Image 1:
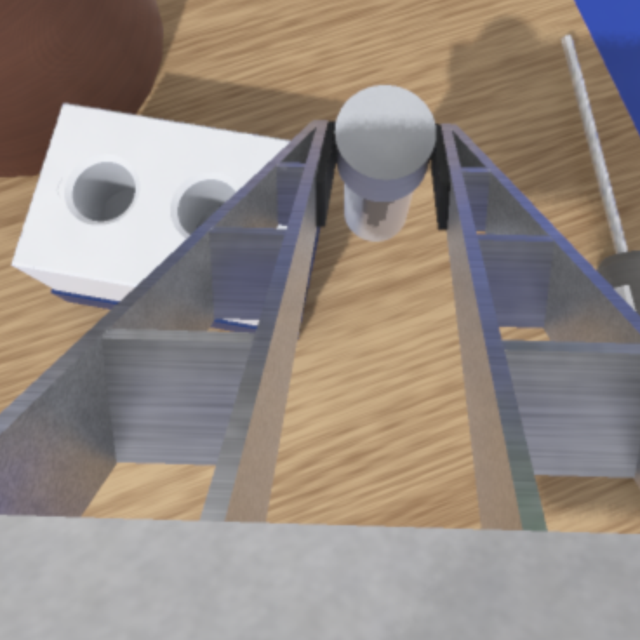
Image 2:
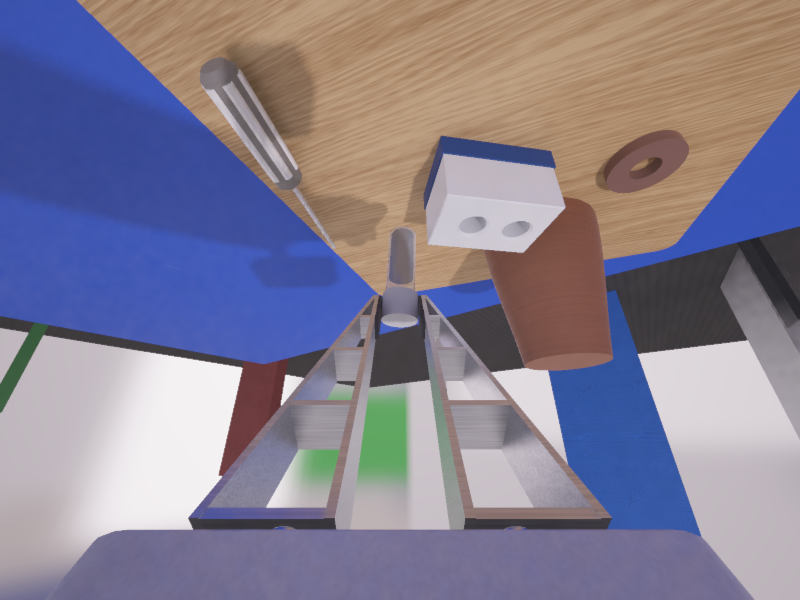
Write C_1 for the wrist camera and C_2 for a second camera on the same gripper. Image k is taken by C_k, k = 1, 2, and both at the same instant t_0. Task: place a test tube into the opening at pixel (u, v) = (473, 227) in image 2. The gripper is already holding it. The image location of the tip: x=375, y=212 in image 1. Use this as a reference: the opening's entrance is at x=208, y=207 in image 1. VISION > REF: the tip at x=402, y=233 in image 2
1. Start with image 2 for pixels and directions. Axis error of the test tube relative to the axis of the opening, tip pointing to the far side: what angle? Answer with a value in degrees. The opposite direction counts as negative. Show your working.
If it were straight, the test tube would be seen about 52° from end-on
It's seen about 51° from end-on
Its back end leans 52 - 51 = 1° to the near side, so its tip points to the far side
Final answer: 1
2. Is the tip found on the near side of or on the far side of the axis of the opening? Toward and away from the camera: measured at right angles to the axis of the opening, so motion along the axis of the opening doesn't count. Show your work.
Image 2: tip at x=402, y=233, opening at x=473, y=227
Image 1: tip at x=375, y=212, opening at x=208, y=207
Let g be the gap along the axis, d the offset away from image 2's camera, and s the offset to the right in image 2
s ≈ -42.0 mm
In image 2 it looks -3.9 mm out along the axis: 0.79 g + 0.6 d + 0.09 s = -3.9
In image 1 it looks -22.5 mm out along the axis: 0.35 g + 0.84 d + 0.41 s = -22.5
Solving: g = 6.8 mm, d = -9.1 mm
Final answer: Near side
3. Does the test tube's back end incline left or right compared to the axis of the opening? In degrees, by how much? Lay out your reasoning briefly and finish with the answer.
Tip at x=402, y=233
50 mm back along its center line: x=399, y=310
If it were straight, that would be at x=403, y=311
The difference has a component of 2.8 px left
At about 1.91 px/mm, that's 2.8 / 1.91 = 1.5 mm
Its back end leans asin(1.5 / 50) = 2° that way, so its tip points right
Final answer: 2° left
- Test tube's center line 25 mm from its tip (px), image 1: x=379, y=181
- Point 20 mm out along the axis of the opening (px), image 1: x=191, y=181
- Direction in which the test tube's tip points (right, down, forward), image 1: [-0.04, 0.29, 0.96]
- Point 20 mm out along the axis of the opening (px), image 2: x=476, y=254
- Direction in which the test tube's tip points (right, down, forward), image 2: [0.03, -0.90, 0.44]
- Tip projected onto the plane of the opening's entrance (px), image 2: x=402, y=225
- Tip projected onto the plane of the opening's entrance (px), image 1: x=375, y=219
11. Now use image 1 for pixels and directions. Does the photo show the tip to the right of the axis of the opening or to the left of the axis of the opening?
Right
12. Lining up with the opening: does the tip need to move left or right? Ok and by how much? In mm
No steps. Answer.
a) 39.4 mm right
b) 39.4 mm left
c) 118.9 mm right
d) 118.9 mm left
b
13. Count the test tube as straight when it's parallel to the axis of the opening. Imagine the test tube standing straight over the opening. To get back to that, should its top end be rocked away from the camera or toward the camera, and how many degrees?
Away from the camera, 2 degrees.
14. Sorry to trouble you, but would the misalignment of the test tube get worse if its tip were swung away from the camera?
Yes
